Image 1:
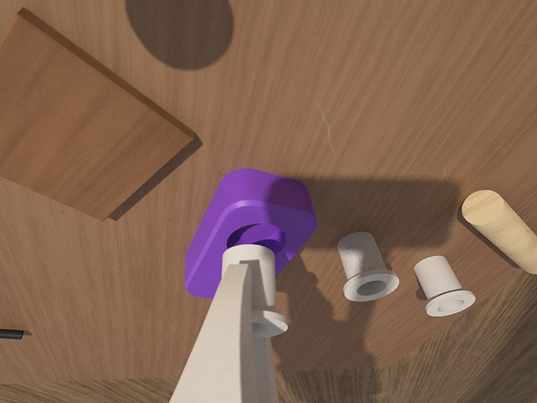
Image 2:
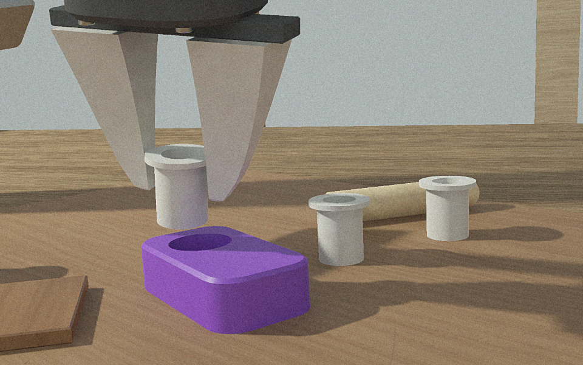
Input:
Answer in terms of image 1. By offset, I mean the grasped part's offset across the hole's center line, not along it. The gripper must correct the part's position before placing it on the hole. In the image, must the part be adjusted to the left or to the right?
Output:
To the right
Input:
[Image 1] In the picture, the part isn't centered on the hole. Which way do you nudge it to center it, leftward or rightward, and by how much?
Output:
Rightward, 3.6 mm
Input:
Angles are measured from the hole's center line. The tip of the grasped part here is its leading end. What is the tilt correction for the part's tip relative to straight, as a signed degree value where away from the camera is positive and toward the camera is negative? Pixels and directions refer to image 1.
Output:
+7°
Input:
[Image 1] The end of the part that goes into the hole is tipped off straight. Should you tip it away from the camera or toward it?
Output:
away
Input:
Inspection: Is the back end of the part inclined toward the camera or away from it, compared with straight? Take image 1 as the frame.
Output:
The back end is inclined 7° away from the camera.
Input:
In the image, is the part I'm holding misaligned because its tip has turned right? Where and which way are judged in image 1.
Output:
Yes
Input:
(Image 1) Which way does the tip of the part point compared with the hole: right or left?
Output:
Right
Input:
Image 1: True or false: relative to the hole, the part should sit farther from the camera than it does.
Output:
True
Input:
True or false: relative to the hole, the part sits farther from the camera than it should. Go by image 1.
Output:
False
